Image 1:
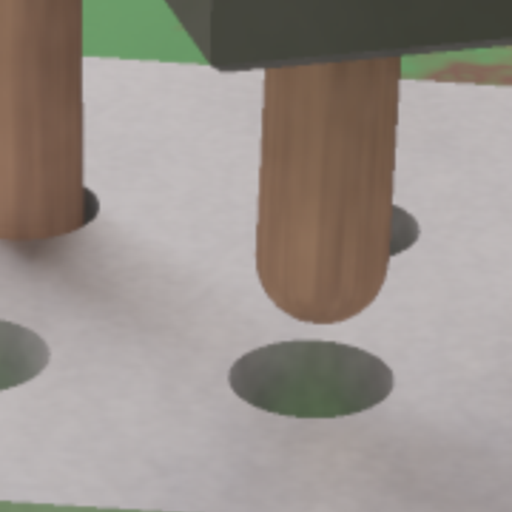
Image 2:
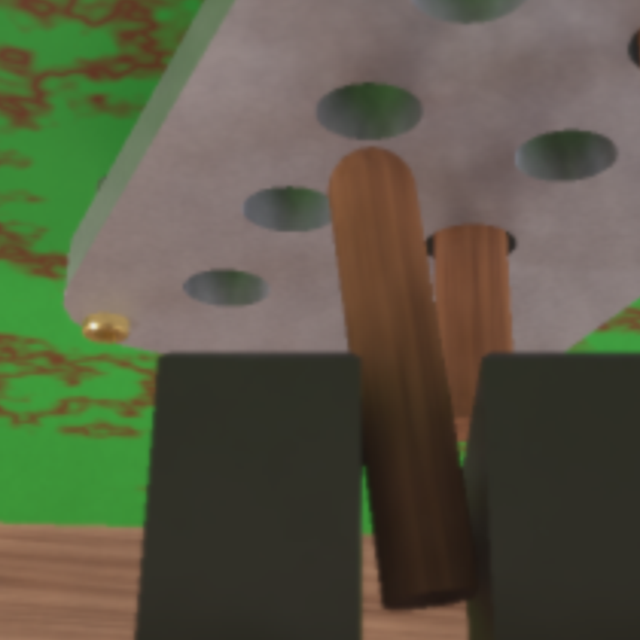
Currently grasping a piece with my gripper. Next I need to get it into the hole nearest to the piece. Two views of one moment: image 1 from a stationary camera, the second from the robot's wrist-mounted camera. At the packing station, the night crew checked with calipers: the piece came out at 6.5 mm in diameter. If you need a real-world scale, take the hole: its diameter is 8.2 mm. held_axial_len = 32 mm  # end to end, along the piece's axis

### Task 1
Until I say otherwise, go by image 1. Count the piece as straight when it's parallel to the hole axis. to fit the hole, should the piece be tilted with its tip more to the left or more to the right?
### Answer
right
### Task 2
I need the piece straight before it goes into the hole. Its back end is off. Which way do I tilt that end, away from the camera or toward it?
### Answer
Toward the camera.
